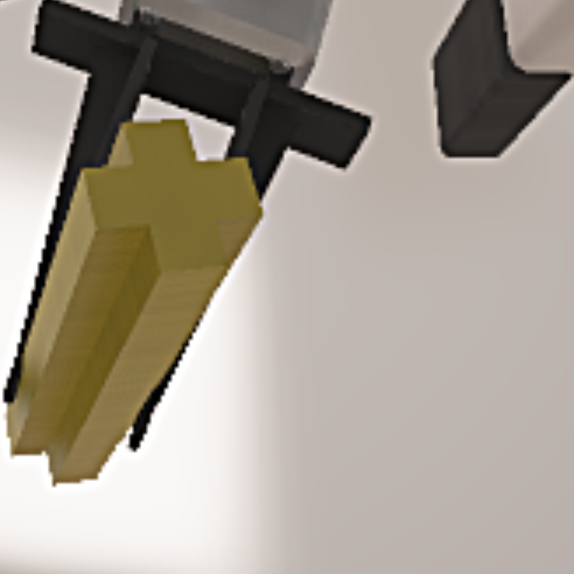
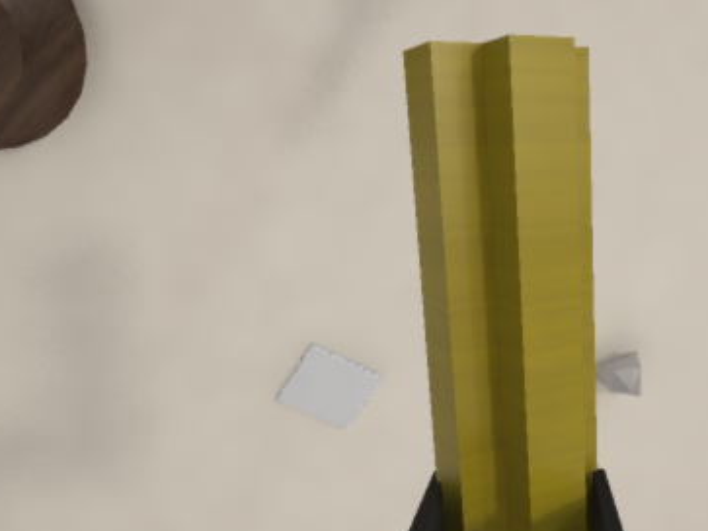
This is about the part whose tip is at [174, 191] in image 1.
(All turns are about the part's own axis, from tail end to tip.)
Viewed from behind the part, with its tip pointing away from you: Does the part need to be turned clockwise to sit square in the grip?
No
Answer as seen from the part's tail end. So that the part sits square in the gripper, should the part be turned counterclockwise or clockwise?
Counterclockwise
